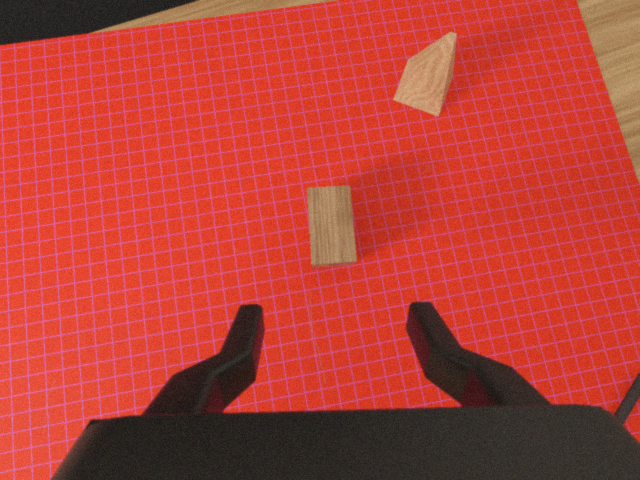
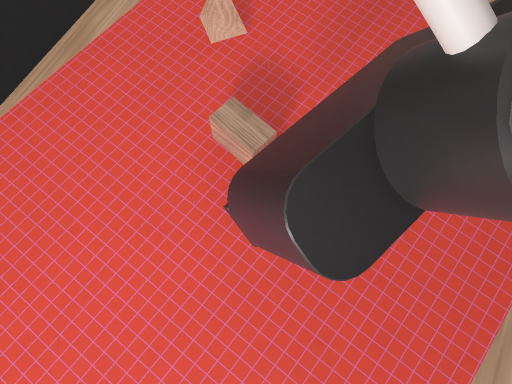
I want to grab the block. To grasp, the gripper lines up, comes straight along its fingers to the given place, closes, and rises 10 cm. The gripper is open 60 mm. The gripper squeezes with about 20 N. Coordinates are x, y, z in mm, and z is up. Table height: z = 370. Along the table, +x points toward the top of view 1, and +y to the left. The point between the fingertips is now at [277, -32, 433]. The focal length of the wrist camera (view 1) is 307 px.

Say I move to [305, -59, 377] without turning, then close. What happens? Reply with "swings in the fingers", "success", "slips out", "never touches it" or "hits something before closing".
hits something before closing

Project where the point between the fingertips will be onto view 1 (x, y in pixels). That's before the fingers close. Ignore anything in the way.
[371, 261]

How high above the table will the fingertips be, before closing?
7 mm

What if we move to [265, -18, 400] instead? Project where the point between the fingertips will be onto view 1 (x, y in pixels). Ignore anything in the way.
[304, 334]

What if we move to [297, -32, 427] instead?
[334, 270]
